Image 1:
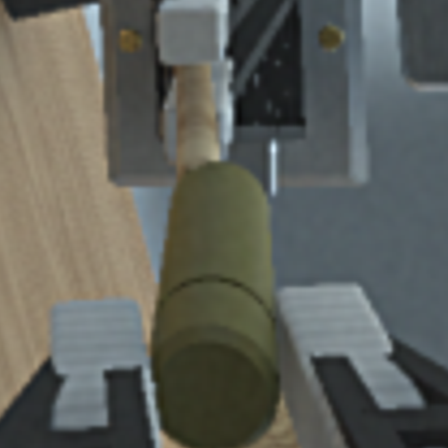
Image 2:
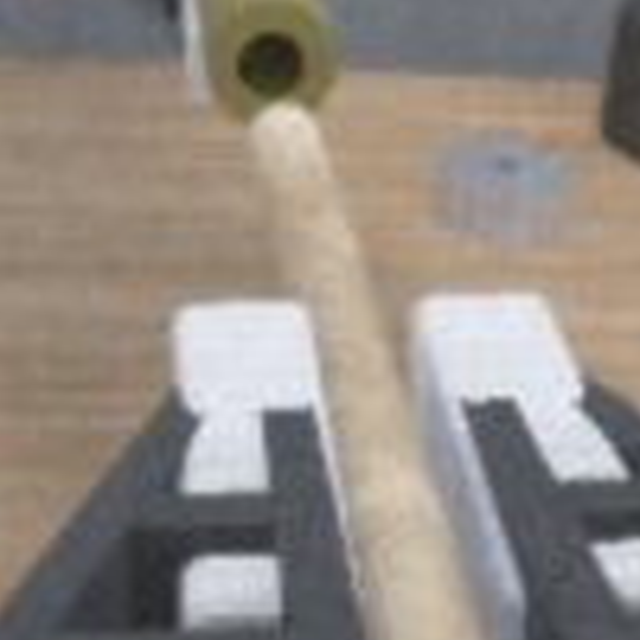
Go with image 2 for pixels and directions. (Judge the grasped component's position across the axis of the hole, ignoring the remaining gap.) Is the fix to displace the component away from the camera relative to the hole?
No

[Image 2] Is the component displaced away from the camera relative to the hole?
Yes

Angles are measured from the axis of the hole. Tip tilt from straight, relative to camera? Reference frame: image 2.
3° toward the camera.

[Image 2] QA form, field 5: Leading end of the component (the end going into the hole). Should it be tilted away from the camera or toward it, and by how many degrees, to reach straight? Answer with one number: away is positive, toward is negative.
3°
